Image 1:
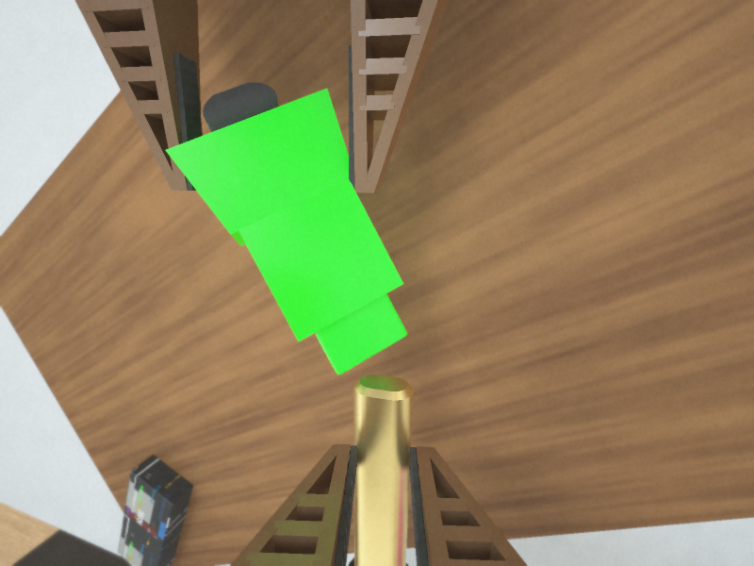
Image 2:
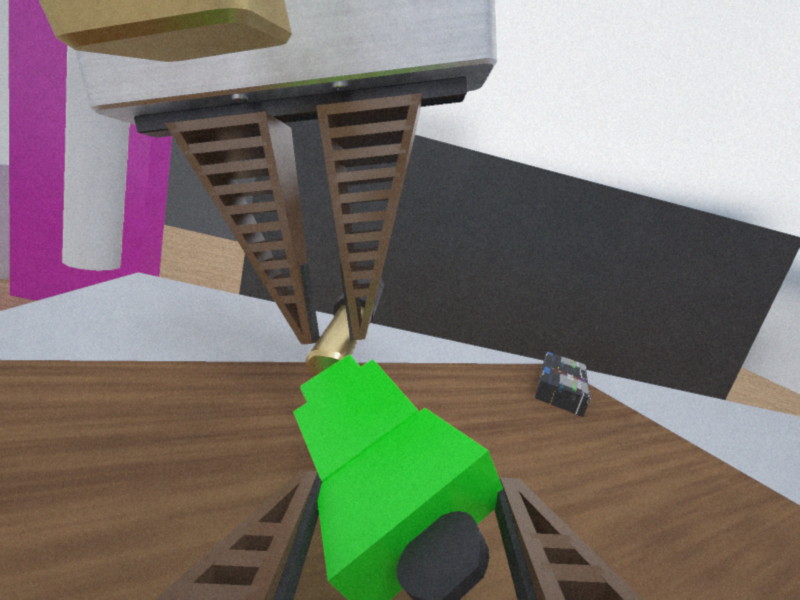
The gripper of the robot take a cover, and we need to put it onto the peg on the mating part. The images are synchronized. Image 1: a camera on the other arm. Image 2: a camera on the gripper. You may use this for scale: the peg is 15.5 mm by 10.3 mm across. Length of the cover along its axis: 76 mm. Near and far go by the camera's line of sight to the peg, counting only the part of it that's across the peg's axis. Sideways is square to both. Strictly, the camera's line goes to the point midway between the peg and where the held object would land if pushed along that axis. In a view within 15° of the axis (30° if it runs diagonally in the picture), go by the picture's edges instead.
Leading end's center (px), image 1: (368, 351)
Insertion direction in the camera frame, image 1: [-0.01, 0.97, 0.24]
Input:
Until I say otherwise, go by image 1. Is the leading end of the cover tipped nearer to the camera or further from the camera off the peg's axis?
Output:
Nearer
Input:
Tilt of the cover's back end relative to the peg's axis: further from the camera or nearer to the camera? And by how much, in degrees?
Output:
Further, 11 degrees
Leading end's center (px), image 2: (334, 384)
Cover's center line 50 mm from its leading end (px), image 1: (280, 184)
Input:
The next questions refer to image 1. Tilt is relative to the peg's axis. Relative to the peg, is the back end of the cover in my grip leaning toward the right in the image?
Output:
No
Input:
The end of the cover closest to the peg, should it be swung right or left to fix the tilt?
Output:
It should be swung left.
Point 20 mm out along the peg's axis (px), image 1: (385, 309)
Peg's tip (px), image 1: (383, 382)
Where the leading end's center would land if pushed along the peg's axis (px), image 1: (368, 373)
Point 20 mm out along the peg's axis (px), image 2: (311, 392)
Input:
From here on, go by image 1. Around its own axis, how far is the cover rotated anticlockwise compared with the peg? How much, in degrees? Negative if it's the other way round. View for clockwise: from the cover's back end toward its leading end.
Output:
31
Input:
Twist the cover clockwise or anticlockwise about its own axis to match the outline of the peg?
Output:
Clockwise
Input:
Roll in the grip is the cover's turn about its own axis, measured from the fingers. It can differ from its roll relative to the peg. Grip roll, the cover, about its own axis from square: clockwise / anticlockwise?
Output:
Anticlockwise
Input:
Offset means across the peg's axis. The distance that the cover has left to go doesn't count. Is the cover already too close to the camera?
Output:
No
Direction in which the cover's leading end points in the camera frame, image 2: [-0.46, -0.33, 0.82]
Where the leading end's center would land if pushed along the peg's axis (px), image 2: (338, 375)
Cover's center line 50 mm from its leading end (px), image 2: (399, 488)
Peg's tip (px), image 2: (325, 365)
